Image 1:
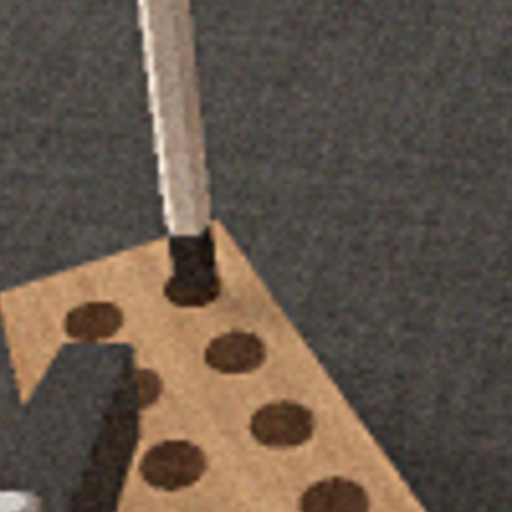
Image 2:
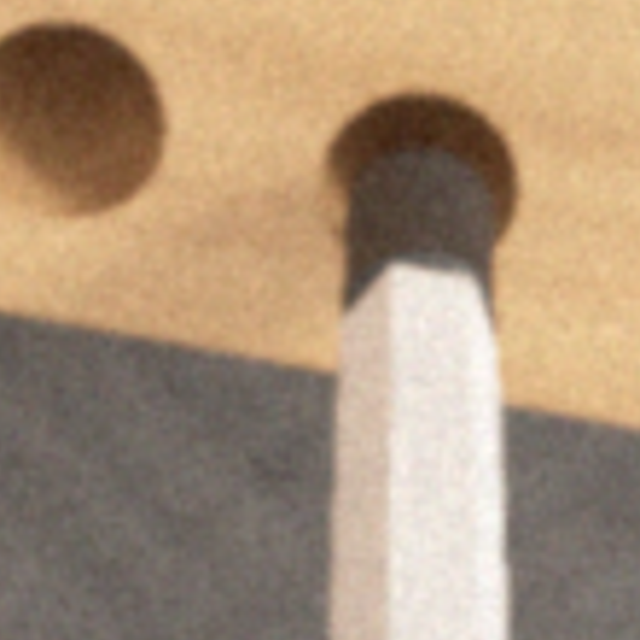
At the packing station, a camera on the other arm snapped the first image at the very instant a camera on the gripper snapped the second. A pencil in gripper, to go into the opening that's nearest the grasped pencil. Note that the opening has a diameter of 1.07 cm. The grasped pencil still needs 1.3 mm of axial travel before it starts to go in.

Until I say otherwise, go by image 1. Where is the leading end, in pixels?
(195, 280)

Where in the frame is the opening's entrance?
(193, 287)

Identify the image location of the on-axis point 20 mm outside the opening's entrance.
(182, 196)

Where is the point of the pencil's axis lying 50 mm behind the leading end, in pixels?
(167, 33)

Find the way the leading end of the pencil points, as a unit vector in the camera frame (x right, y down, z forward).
[0.00, 0.75, 0.66]

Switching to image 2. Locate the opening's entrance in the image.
(418, 189)

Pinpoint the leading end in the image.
(418, 210)

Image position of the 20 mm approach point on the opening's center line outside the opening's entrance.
(418, 388)

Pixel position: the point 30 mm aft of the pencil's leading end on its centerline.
(418, 526)

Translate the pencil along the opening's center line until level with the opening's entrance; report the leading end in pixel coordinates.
(418, 199)

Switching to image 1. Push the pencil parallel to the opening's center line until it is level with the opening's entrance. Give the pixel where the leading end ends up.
(196, 286)
